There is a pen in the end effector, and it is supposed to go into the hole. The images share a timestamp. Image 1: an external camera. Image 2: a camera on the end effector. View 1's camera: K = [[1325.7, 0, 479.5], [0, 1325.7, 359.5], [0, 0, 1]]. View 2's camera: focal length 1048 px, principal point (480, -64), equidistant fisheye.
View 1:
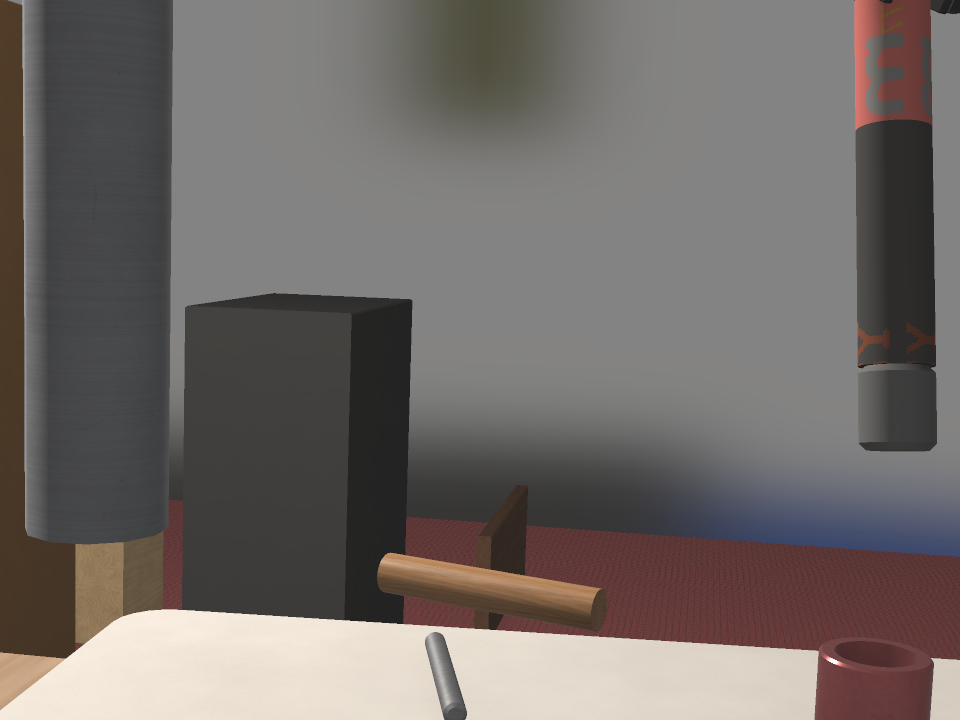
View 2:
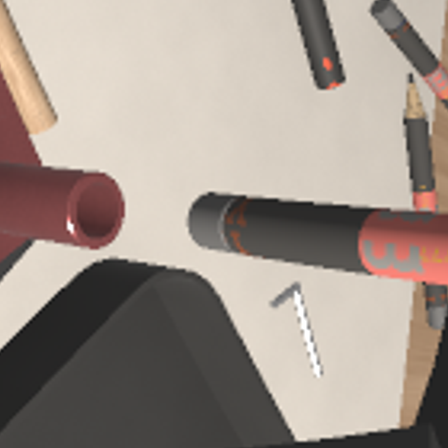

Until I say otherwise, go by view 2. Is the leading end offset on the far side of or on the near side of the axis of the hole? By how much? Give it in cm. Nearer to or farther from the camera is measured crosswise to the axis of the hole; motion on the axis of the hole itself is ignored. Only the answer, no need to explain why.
far side, 0.1 cm
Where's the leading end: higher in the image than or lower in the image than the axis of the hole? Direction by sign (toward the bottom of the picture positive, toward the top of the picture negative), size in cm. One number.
-0.1
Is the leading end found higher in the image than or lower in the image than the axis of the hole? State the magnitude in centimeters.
higher, 0.1 cm
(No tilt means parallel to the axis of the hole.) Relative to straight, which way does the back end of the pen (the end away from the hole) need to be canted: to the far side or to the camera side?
Far side
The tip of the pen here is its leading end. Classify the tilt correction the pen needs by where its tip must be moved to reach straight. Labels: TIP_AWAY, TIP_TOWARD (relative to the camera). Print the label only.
TIP_TOWARD
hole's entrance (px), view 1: (875, 653)
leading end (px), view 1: (897, 450)
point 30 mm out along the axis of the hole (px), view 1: (889, 449)
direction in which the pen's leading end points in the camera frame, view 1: [-0.02, 0.99, -0.10]
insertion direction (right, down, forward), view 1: [-0.03, 0.99, 0.10]
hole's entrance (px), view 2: (97, 210)
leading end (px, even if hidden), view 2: (207, 220)
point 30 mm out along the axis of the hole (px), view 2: (203, 224)
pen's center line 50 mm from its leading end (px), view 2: (400, 244)
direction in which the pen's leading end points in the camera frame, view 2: [-0.77, 0.12, 0.63]
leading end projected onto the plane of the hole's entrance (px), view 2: (101, 207)
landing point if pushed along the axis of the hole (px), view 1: (883, 656)
